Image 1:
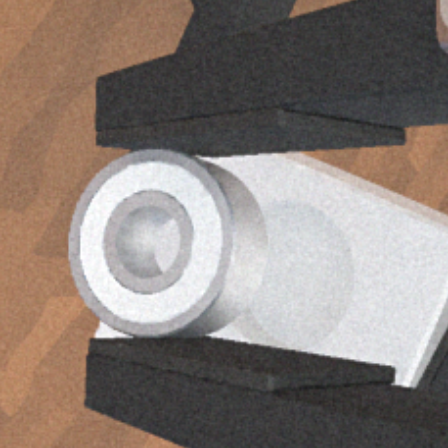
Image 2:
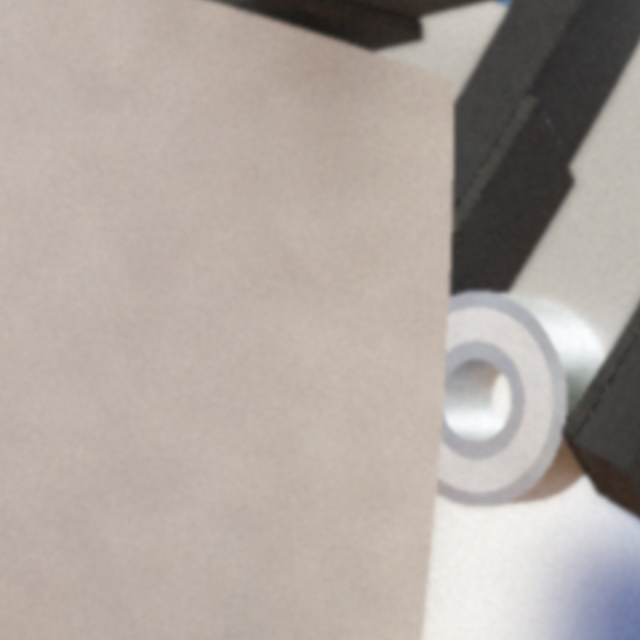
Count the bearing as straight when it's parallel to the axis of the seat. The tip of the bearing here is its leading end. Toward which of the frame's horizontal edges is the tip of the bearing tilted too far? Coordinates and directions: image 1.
Toward the bottom edge
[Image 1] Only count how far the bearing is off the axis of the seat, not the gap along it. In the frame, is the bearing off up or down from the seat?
up
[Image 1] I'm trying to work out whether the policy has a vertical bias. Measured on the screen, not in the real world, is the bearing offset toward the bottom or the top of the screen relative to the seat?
Top
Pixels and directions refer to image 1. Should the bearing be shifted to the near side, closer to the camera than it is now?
Yes
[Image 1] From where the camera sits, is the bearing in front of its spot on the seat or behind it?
behind
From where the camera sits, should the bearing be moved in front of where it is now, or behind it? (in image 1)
in front
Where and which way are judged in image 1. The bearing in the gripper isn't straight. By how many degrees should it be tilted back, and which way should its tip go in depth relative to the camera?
2°, tip toward the camera
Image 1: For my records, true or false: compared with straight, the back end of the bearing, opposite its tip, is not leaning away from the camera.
True
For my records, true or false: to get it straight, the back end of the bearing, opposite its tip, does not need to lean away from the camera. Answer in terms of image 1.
False
